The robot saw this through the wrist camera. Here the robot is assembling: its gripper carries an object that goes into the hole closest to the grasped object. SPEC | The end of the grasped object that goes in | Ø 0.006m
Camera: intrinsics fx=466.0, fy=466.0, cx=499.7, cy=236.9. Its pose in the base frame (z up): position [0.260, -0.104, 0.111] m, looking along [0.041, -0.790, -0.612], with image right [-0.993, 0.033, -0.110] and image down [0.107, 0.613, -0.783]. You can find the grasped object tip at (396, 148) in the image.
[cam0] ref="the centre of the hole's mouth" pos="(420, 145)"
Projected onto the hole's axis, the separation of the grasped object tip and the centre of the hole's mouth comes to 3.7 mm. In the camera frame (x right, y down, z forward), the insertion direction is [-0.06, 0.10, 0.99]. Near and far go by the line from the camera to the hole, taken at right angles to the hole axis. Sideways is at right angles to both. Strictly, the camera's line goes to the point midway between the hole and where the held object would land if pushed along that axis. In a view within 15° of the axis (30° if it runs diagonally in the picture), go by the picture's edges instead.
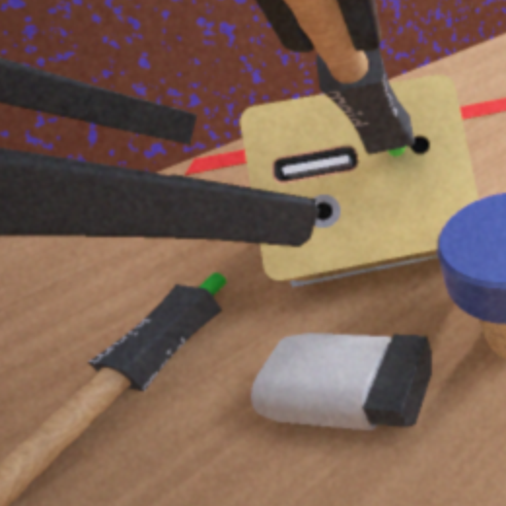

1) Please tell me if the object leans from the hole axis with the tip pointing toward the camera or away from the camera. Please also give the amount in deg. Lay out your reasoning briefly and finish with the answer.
If it were straight, the object would be seen about 19° from end-on
It's seen about 30° from end-on
Its back end leans 30 - 19 = 11° away from the camera, so its tip points toward the camera
Answer: Toward, 11°

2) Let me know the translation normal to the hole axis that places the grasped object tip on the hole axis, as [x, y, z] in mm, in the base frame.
[-7.3, -1.7, 0.7]

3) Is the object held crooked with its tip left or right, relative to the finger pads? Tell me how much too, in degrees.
Right, 2°

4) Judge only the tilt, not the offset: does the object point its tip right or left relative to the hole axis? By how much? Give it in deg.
Right, 1°

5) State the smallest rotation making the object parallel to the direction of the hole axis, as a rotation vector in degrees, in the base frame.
[-10, -4, 3]

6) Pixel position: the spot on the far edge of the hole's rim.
(415, 136)

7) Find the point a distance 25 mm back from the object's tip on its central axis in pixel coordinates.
(373, 107)

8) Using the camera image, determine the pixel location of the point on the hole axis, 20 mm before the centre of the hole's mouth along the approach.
(412, 124)

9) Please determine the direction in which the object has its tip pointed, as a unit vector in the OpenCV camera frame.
[0.04, 0.26, 0.96]

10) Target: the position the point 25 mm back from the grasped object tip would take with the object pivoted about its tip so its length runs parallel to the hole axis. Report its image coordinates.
(381, 121)

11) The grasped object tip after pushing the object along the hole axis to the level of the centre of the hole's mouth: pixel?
(398, 151)

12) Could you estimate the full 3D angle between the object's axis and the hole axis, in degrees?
11°
